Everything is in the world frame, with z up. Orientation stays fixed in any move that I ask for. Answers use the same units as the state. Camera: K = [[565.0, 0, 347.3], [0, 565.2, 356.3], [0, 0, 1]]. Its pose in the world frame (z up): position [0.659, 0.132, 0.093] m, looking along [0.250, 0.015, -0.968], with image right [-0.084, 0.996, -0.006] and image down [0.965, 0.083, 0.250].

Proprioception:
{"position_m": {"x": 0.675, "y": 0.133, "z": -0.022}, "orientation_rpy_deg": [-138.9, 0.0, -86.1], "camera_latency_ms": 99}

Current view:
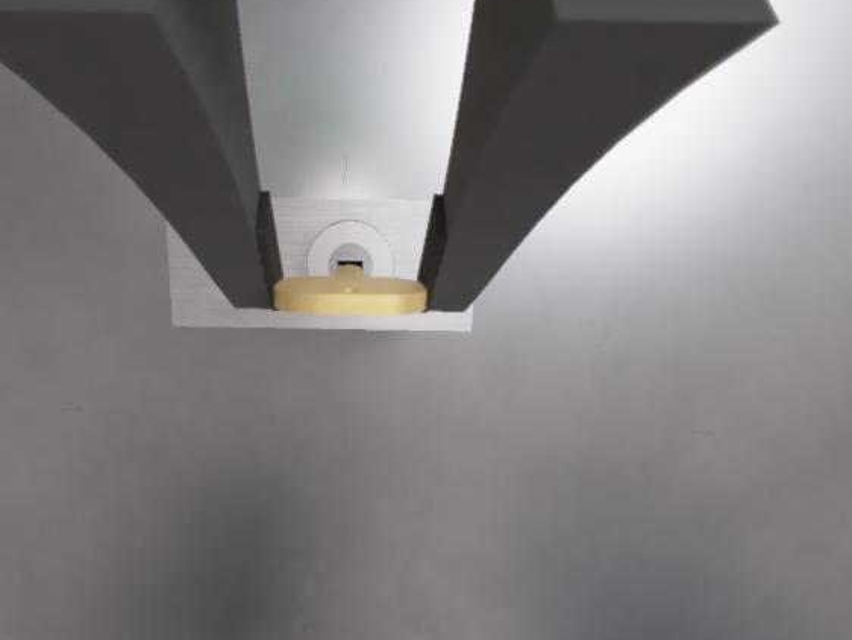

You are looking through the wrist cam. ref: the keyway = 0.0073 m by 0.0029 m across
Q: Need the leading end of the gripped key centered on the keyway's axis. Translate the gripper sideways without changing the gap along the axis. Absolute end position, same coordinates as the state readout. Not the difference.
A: {"x": 0.675, "y": 0.133, "z": -0.022}
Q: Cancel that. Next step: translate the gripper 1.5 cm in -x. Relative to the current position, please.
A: {"x": -0.015, "y": 0.000, "z": 0.000}
